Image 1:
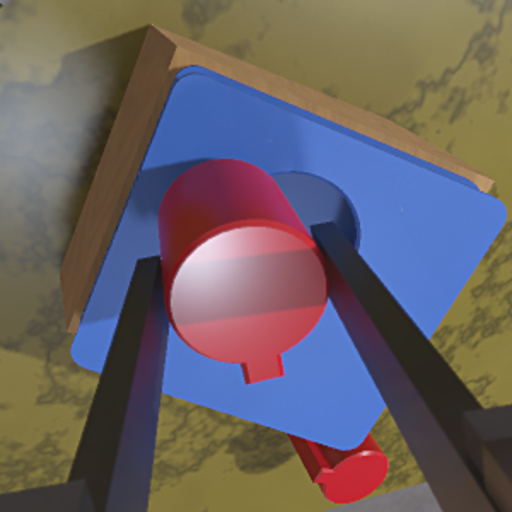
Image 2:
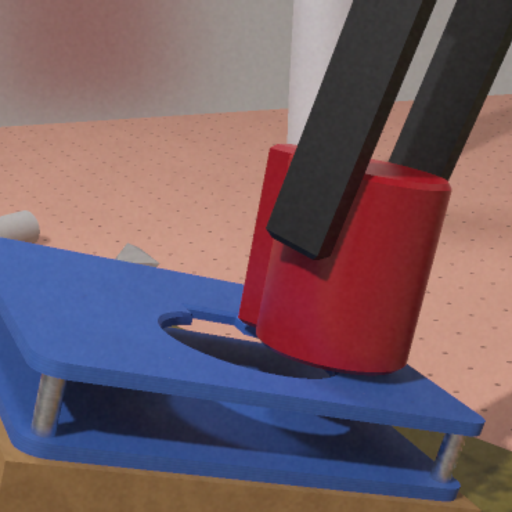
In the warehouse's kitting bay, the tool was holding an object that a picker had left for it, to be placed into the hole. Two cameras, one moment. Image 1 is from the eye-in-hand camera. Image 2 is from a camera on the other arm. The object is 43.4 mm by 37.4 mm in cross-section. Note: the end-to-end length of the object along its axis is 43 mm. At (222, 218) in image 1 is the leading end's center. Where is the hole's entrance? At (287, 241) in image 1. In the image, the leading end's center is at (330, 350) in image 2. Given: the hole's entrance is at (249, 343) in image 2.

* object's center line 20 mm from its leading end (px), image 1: (232, 250)
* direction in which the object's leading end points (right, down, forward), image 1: [-0.11, -0.40, 0.91]
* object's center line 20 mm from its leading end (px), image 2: (348, 268)
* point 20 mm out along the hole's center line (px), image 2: (272, 260)
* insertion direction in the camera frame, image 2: [-0.26, 0.89, 0.38]
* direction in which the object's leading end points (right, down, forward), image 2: [-0.18, 0.89, 0.42]
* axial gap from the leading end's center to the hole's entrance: 0.17 cm
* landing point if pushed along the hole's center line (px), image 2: (328, 356)
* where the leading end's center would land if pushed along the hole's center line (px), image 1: (221, 216)
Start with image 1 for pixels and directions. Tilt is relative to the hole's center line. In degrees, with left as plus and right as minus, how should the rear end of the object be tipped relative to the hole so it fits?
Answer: +4°
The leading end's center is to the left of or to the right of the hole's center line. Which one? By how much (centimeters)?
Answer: 1.66 cm left
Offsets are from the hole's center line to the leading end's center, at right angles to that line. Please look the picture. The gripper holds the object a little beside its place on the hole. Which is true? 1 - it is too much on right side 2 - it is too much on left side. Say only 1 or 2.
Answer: 2
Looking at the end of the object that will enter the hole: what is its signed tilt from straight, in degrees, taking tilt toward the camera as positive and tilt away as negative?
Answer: 3°
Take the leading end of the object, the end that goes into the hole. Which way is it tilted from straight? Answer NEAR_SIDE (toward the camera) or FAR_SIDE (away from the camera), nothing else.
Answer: NEAR_SIDE
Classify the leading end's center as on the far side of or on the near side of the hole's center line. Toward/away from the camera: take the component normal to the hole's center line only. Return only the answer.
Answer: near side
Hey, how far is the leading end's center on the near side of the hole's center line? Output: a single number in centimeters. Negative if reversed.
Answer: 1.35
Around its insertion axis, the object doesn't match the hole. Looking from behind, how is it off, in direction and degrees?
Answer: Counter-clockwise by 34°
